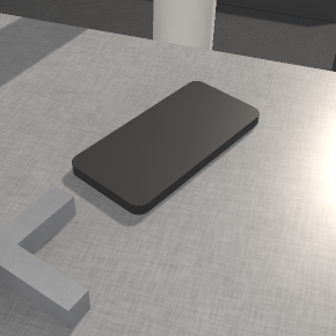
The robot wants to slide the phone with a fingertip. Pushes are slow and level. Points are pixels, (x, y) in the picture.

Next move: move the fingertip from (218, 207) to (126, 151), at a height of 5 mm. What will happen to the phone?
It slides, and turns clockwise by about 35° (seen from above).
